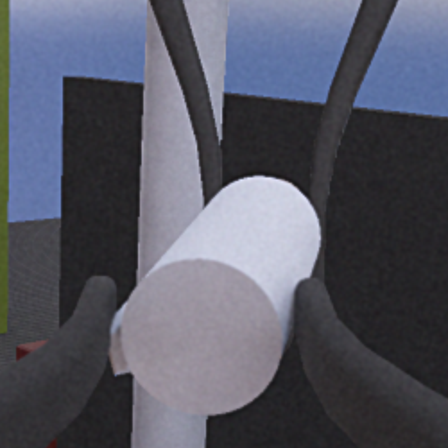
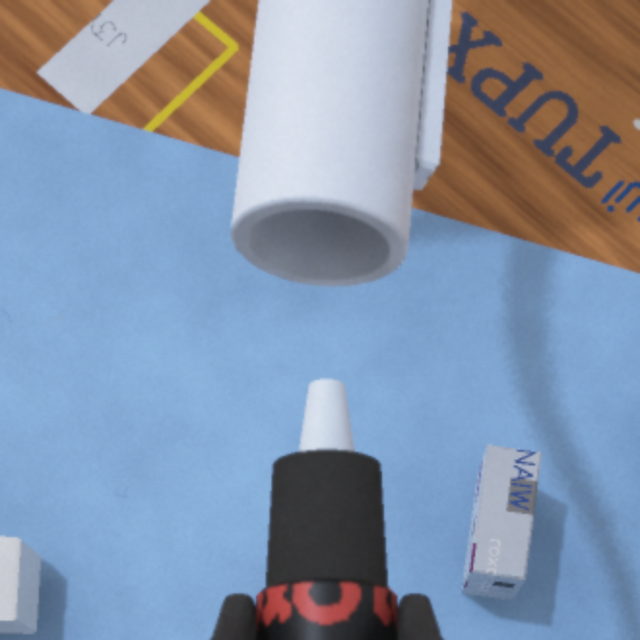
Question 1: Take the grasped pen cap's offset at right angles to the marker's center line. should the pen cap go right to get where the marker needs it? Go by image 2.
yes
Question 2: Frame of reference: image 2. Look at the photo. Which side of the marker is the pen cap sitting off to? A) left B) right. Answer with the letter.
A
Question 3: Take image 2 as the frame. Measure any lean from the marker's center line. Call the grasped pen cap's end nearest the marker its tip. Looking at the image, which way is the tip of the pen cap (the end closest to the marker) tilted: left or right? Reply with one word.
left
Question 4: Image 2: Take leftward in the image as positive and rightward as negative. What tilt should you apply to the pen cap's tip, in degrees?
-5°
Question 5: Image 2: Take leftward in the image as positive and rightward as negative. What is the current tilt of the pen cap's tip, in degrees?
5°
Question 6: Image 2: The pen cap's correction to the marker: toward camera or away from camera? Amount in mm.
Away from camera, 20.4 mm.
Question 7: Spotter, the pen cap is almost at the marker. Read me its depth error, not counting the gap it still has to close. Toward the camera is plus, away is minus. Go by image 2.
+20.4 mm
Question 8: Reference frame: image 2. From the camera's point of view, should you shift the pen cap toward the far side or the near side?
The far side
